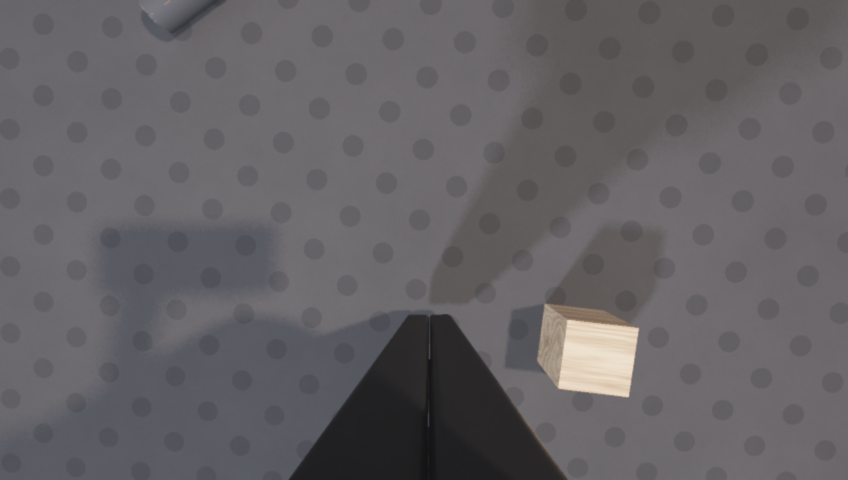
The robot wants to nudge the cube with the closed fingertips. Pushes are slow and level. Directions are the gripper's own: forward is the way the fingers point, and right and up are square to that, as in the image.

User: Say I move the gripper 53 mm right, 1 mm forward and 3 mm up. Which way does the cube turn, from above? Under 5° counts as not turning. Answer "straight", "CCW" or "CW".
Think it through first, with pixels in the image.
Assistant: The push goes from [429, 325] to [576, 315].
In the image, it goes mostly right.
The center of mass is at [583, 346]. Projected to the push's height, it's at [579, 343].
The push's line passes above the center of mass.
Pushing right, above the center of mass, turns it clockwise.
Answer: CW

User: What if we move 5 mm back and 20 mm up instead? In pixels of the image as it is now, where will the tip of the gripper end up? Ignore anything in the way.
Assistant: [428, 279]

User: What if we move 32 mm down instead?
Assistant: [430, 398]

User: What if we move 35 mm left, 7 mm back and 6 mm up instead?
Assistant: [326, 320]
